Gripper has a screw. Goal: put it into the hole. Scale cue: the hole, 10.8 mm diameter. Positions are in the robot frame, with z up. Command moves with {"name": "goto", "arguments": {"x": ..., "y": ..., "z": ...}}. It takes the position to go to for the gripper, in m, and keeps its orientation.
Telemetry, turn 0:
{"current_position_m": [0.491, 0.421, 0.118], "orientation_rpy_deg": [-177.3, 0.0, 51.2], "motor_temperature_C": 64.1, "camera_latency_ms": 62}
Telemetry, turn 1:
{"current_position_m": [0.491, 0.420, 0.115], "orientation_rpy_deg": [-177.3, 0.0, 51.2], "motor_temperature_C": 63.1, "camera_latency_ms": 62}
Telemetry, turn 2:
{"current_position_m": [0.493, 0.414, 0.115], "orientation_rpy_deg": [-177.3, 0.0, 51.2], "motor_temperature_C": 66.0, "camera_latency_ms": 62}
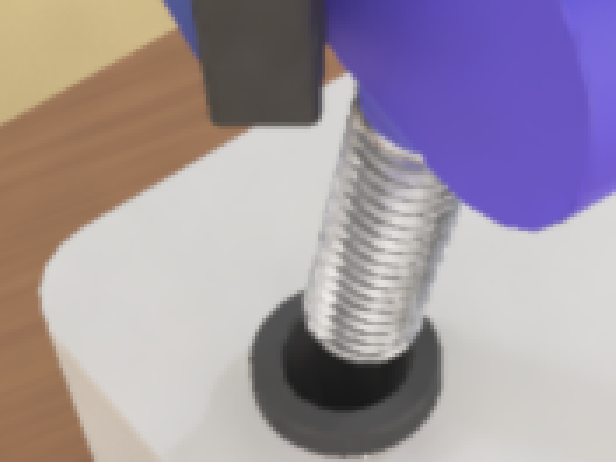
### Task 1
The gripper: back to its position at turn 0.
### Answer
{"name": "goto", "arguments": {"x": 0.491, "y": 0.421, "z": 0.118}}
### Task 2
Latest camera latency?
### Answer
62 ms
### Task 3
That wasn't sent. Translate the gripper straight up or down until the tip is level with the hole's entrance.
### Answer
{"name": "goto", "arguments": {"x": 0.493, "y": 0.414, "z": 0.112}}
